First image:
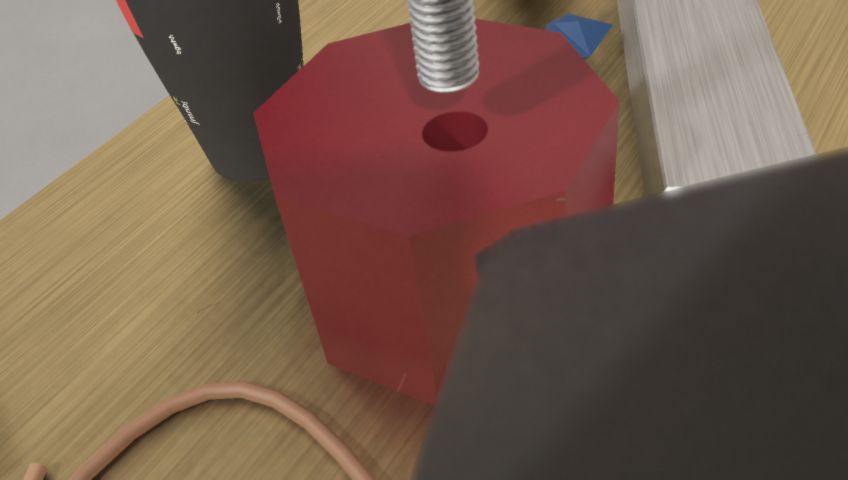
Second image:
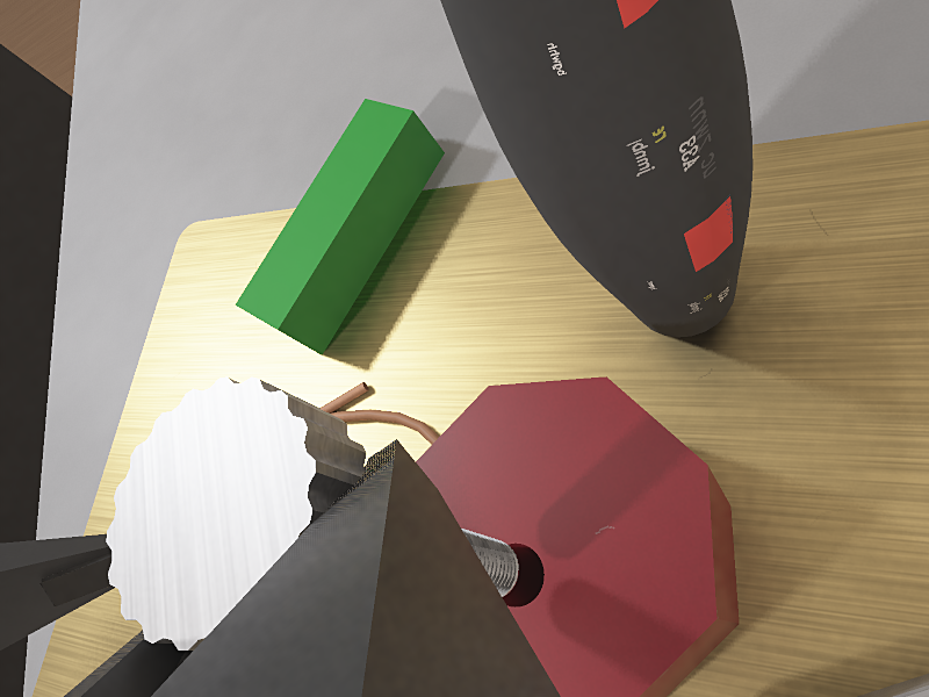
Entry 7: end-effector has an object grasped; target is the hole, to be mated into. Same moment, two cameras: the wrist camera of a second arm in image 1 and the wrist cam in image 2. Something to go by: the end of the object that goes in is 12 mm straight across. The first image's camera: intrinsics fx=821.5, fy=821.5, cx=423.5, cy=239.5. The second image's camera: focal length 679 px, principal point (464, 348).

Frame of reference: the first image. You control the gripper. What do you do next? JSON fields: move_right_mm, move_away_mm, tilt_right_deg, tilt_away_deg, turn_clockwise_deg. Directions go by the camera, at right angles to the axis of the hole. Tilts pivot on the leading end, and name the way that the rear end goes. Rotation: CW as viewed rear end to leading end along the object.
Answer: {"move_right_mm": 0.0, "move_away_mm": 0.0, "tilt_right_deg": 0, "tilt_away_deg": 0, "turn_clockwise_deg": 0}

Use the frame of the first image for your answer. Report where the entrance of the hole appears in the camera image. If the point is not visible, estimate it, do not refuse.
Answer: (454, 130)

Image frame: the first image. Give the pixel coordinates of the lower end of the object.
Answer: (448, 76)

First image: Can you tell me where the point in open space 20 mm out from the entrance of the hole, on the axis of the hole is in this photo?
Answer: (445, 43)

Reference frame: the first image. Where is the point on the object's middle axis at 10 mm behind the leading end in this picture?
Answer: (443, 29)

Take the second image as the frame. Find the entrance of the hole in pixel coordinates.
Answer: (515, 574)

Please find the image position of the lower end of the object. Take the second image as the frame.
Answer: (492, 569)

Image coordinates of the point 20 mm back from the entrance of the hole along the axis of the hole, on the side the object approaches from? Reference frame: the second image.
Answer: (478, 566)

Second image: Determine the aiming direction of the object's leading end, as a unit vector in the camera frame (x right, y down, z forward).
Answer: [0.42, 0.36, 0.83]

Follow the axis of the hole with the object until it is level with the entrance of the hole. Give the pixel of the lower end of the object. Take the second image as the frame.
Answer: (515, 574)

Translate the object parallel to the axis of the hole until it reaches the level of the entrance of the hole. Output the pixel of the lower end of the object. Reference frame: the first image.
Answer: (454, 130)

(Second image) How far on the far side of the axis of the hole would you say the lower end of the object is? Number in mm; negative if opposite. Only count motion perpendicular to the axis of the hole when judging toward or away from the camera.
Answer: 0.0
